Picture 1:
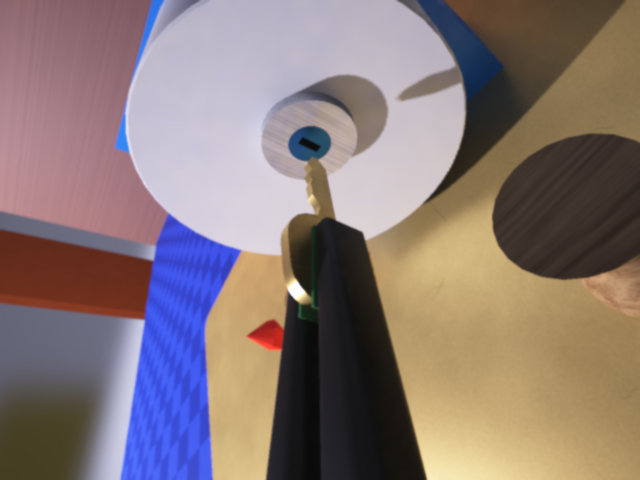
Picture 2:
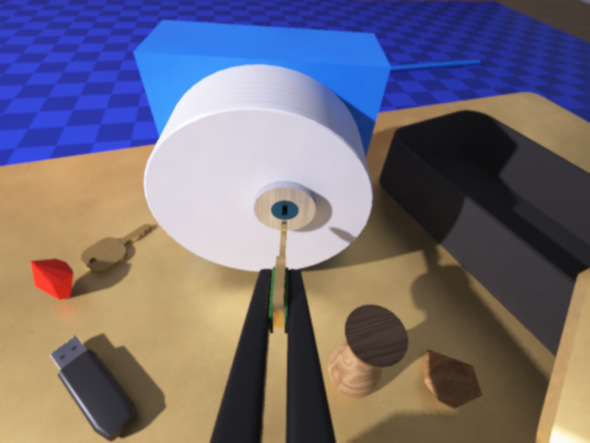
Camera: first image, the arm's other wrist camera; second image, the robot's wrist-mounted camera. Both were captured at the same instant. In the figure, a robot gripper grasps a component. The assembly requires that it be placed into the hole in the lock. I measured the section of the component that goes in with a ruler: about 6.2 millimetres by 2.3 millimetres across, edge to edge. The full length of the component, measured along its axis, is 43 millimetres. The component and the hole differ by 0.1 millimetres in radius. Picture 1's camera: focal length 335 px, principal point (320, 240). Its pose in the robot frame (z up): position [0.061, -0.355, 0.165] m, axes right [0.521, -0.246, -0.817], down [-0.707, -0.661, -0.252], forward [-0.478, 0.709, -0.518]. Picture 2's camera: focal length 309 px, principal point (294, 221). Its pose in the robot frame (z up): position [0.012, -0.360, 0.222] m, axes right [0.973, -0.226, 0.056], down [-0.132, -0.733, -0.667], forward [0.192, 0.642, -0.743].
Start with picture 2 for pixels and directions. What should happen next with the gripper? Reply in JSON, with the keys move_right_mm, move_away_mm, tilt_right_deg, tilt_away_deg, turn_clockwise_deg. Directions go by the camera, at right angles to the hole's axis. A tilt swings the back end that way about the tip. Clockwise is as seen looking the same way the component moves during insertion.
{"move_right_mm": 0.0, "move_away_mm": 0.0, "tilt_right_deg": 1, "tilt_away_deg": -2, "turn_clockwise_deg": 2}
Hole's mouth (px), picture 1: (309, 144)
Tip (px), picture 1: (312, 160)
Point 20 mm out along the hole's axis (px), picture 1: (318, 196)
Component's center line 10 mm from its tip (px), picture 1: (317, 188)
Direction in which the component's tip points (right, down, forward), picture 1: [-0.14, -0.83, 0.55]
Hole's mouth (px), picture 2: (284, 210)
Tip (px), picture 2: (284, 222)
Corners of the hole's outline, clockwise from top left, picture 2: (282, 205), (288, 205), (287, 215), (281, 215)
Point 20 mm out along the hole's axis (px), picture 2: (283, 247)
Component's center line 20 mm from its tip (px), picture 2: (281, 263)
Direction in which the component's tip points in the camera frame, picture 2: [0.03, -0.77, 0.64]
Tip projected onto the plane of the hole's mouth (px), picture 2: (284, 210)
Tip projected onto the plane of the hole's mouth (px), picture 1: (309, 144)
